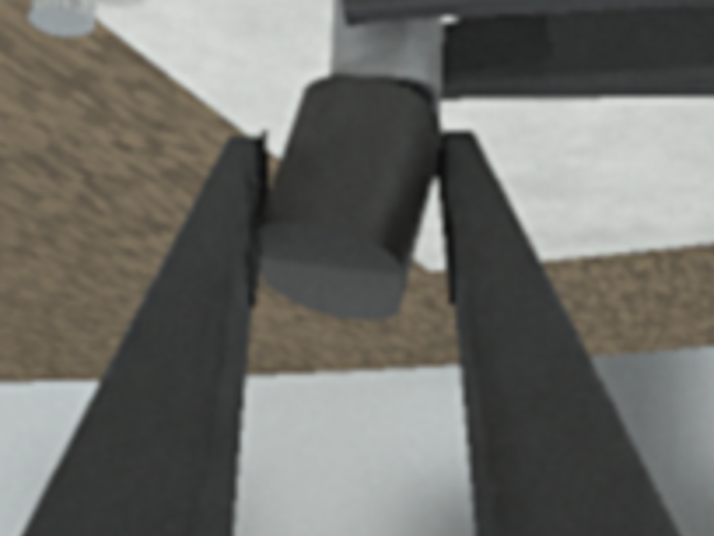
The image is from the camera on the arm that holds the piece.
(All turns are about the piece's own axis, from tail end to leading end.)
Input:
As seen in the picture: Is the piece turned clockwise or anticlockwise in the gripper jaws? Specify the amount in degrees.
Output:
clockwise, 2.0°
